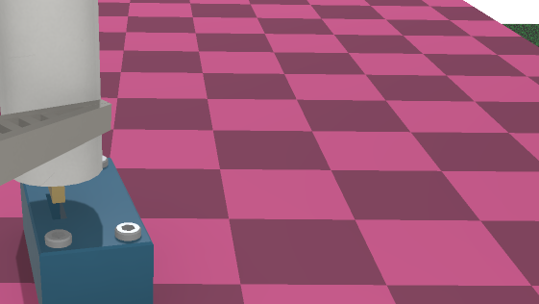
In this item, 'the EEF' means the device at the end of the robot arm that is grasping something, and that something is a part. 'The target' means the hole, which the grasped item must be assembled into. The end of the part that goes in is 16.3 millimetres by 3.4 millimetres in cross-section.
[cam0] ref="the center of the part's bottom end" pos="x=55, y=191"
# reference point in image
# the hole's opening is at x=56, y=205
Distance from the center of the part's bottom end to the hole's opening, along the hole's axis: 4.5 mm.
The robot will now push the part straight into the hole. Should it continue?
Yes. It's lined up and straight, so slide it straight in.
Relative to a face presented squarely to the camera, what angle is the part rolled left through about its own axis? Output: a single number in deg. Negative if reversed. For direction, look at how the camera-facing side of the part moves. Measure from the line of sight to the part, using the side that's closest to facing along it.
-6
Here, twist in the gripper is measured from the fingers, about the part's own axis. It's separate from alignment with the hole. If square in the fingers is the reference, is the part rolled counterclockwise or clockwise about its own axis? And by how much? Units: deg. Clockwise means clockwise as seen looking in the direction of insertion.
Clockwise, 29°
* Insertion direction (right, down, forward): [-0.01, 0.88, 0.47]
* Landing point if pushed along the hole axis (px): x=56, y=205
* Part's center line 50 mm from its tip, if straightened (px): x=44, y=4
